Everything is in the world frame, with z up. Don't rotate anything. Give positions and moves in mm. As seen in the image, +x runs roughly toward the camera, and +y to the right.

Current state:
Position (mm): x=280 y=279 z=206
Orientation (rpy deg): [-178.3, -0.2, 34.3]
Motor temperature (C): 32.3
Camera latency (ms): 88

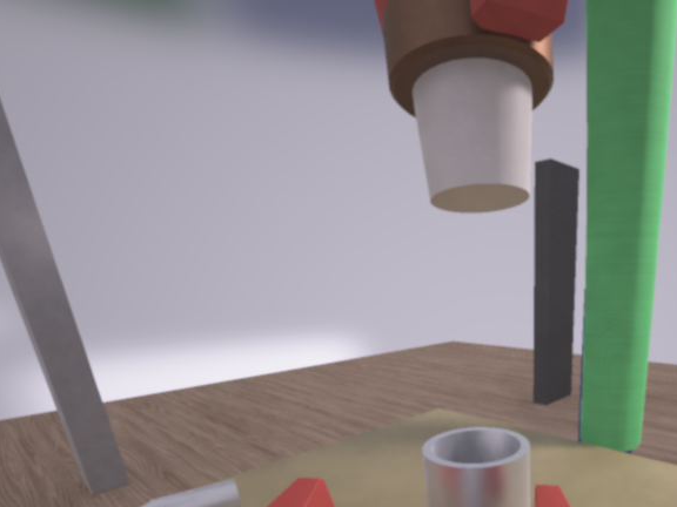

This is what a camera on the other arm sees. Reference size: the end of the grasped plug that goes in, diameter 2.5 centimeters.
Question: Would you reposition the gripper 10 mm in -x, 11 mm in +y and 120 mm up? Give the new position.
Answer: x=270 y=290 z=326
